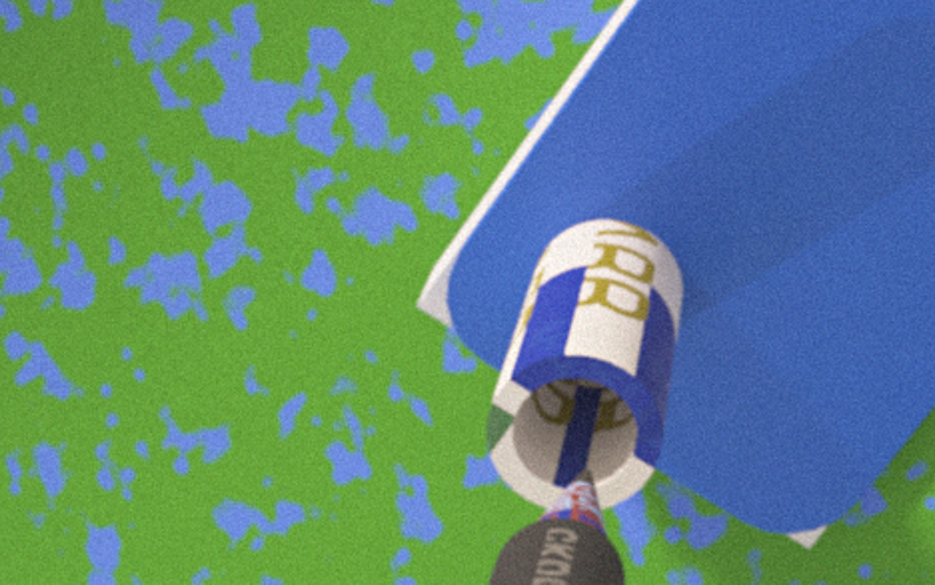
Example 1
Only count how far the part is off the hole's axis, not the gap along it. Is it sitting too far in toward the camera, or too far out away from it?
Too far out away from it

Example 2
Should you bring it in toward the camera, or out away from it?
In toward the camera

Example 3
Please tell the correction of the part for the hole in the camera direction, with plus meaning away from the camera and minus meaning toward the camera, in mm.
-4.4 mm

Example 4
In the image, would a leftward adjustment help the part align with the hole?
Yes

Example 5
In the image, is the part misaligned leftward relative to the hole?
No

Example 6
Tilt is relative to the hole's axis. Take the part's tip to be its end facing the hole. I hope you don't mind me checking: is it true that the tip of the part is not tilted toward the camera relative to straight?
Yes

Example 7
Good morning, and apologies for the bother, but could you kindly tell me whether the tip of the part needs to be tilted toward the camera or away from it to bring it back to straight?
Toward

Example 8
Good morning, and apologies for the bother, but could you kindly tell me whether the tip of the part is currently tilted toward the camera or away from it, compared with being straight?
Away
